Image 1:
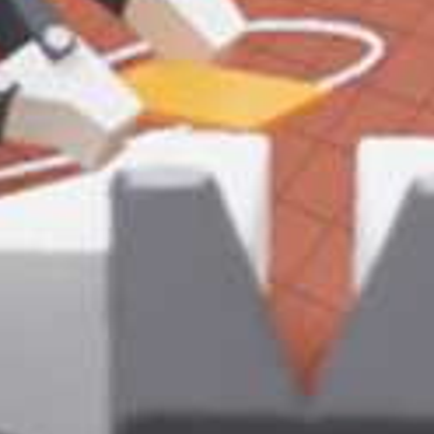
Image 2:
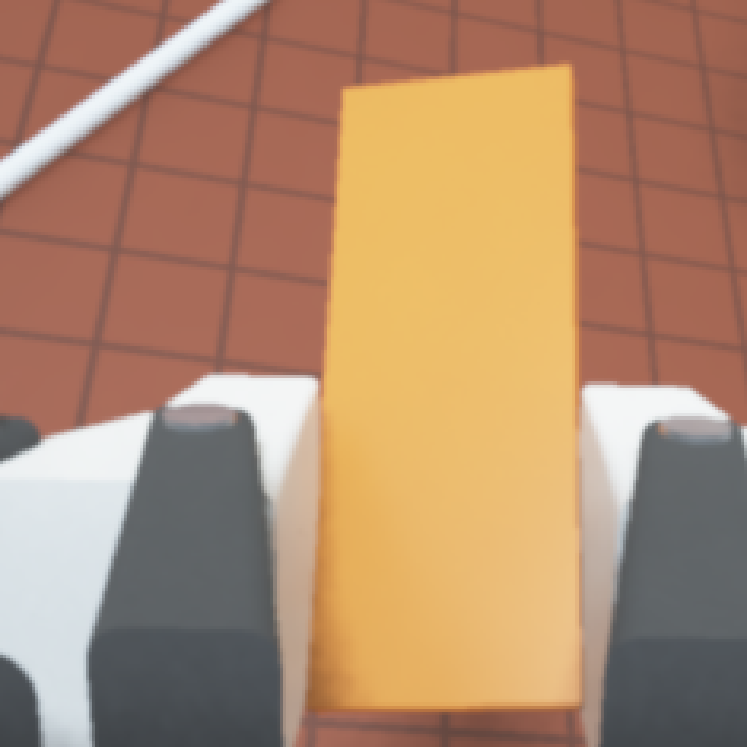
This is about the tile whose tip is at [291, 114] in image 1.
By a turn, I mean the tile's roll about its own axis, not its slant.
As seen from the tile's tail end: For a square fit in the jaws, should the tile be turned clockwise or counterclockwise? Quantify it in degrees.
Clockwise, 13°
